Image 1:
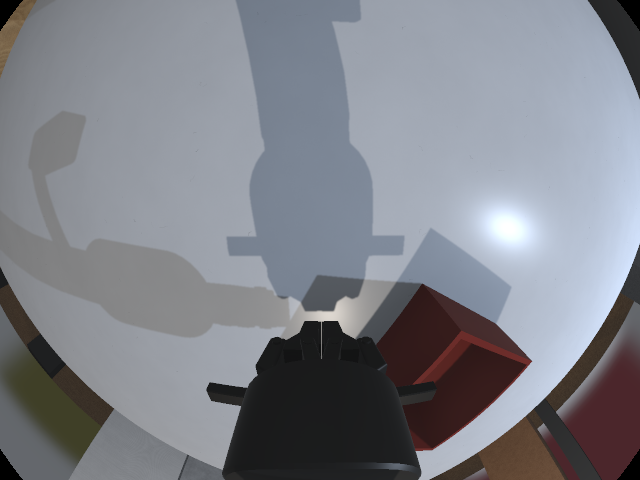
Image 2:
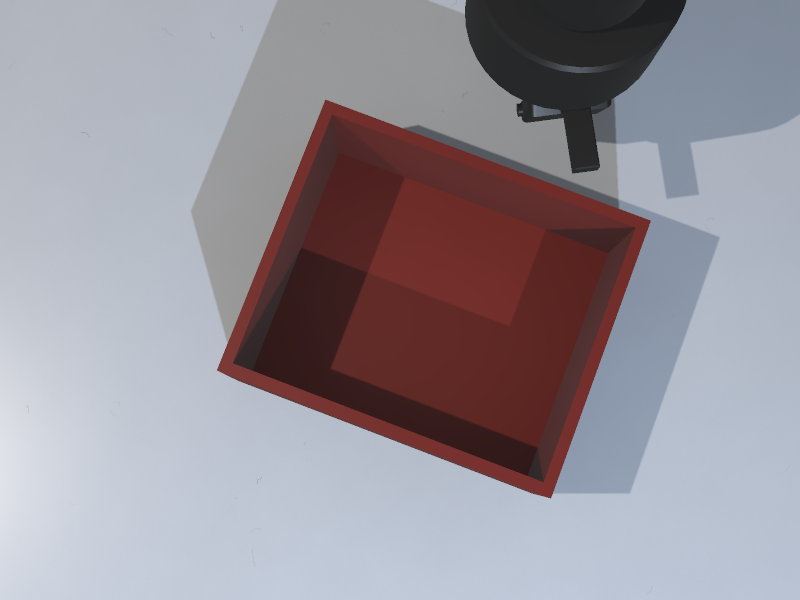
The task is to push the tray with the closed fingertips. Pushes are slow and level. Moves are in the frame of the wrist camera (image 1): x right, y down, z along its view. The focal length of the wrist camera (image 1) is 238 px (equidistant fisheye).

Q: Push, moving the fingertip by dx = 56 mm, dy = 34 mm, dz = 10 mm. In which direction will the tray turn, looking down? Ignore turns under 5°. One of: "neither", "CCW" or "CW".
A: neither
